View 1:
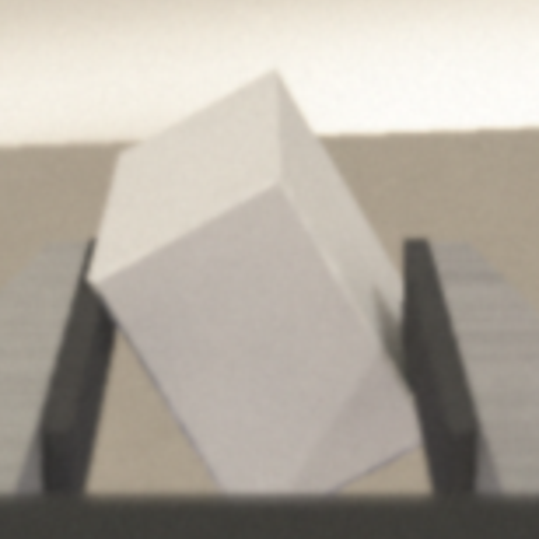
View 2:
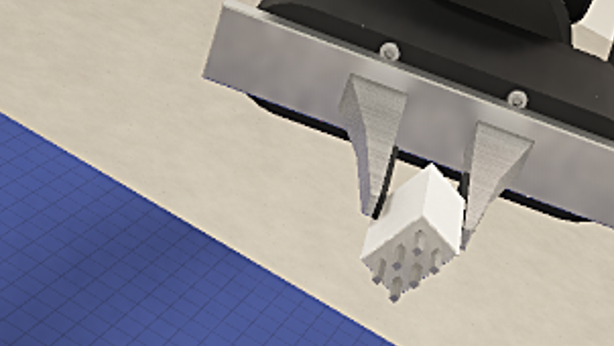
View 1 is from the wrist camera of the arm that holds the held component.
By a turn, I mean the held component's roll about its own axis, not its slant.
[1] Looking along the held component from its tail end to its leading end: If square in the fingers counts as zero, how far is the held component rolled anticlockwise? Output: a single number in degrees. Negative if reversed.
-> 30

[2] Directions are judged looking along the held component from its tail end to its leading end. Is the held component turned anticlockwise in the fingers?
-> Yes
